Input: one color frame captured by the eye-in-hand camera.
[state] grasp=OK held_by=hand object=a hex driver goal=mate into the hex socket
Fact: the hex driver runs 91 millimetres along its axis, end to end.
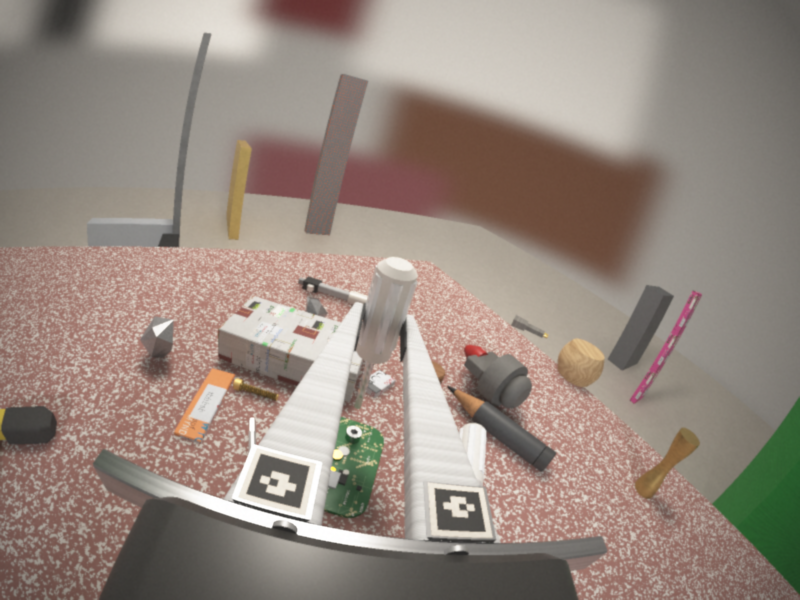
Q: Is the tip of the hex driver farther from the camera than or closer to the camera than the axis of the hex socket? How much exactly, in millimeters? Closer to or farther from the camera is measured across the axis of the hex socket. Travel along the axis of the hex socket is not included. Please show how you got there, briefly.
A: Tip at (357, 406), hex socket at (354, 431)
Gap along the axis ≈ 17.2 mm
Pushed straight in, it lands at (351, 426)
Its miss has a component of 4.0 px farther from the camera
Scale that way ≈ 1.21 px/mm
Offset = 4.0 / 1.21 = 3.3 mm
Answer: Farther, 3.3 mm
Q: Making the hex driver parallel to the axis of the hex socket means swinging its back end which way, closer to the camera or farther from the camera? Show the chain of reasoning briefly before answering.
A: If it were straight, the hex driver would be seen about 47° from end-on
It's seen about 41° from end-on
Its back end leans 47 - 41 = 6° closer to the camera, so its tip points farther from the camera
Answer: Farther
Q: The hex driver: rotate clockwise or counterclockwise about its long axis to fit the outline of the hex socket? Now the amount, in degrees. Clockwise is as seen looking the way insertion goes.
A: Hard to tell from this view: probably between 20 deg clockwise and 25 deg counterclockwise. I'd look again from closer, or from another side.
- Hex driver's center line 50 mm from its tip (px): (377, 339)
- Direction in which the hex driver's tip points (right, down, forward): [-0.26, 0.83, 0.50]
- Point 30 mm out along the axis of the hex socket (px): (364, 395)
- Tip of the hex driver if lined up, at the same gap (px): (359, 411)
